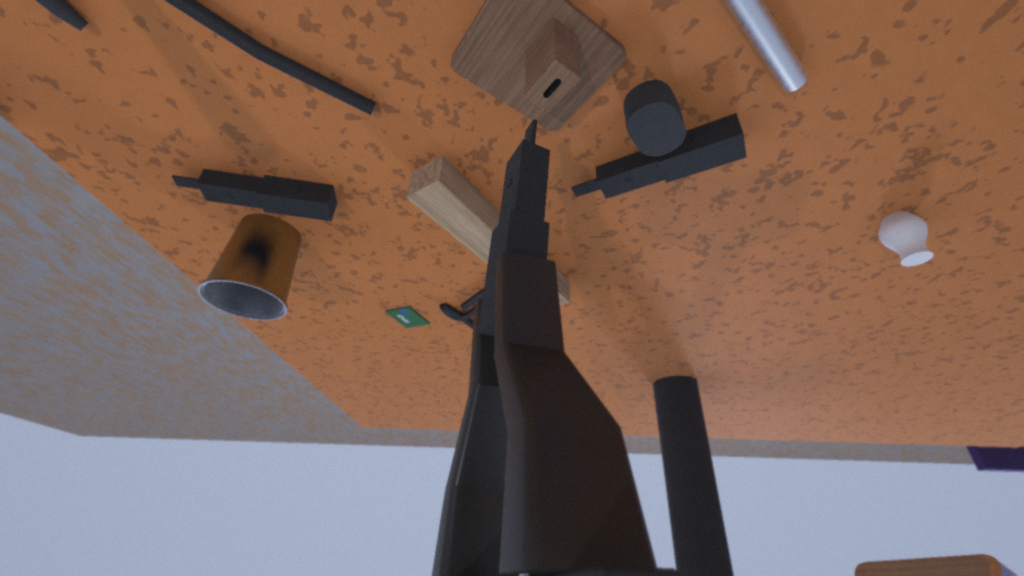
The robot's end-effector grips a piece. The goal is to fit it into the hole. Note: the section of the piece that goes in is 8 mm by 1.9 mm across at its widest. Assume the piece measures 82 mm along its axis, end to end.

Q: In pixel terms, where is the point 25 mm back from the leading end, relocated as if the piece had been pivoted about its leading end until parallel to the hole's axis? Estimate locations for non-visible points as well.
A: (530,174)

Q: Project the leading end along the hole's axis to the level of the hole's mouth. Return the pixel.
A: (531,116)

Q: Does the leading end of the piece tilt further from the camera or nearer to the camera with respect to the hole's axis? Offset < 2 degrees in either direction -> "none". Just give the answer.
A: Nearer

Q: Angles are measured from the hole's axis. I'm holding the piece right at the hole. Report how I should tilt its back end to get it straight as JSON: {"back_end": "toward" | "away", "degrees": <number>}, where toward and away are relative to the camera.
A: {"back_end": "toward", "degrees": 5}

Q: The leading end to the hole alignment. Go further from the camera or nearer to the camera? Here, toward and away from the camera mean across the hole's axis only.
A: Nearer

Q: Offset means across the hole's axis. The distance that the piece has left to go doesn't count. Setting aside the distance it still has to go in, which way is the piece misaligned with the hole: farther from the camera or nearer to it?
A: Farther

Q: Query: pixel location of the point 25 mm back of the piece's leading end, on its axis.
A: (525,178)

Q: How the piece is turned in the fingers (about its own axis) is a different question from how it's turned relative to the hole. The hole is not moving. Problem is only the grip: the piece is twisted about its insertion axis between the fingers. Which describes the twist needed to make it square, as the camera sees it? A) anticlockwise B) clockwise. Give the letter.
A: A

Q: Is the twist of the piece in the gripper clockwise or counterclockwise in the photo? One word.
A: clockwise

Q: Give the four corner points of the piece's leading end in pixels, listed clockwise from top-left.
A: (533,118), (538,120), (528,133), (524,132)

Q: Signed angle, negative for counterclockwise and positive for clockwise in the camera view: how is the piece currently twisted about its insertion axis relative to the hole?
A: -10°

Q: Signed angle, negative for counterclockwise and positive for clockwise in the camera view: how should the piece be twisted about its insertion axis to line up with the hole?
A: 10°

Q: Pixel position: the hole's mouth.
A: (552,88)

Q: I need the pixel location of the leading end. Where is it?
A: (531,126)

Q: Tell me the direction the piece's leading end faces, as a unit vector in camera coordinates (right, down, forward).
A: [0.10, -0.89, 0.44]
